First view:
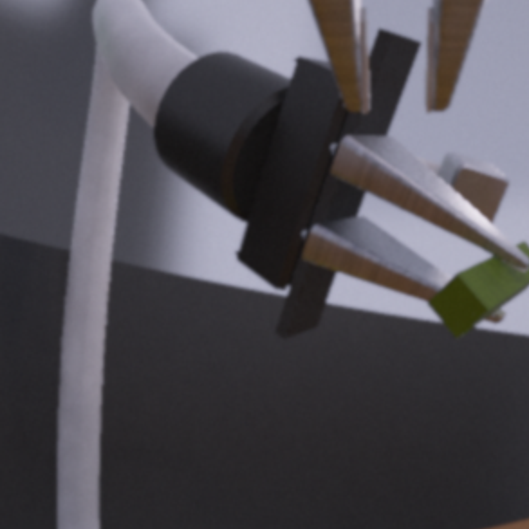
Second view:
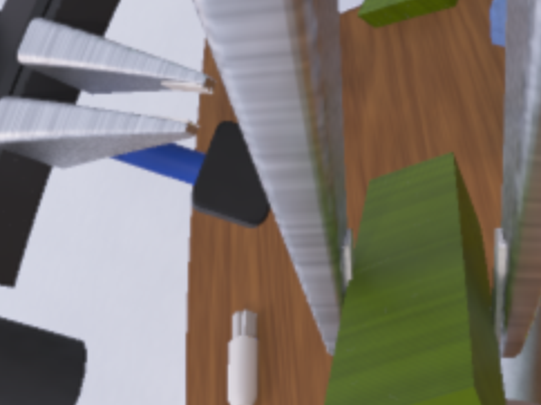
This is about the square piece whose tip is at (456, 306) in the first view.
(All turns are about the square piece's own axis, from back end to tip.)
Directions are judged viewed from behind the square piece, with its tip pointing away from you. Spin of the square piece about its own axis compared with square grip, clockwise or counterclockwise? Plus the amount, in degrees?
Counterclockwise, 20°
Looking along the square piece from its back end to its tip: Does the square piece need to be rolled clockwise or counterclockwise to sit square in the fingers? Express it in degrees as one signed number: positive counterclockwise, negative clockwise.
-20
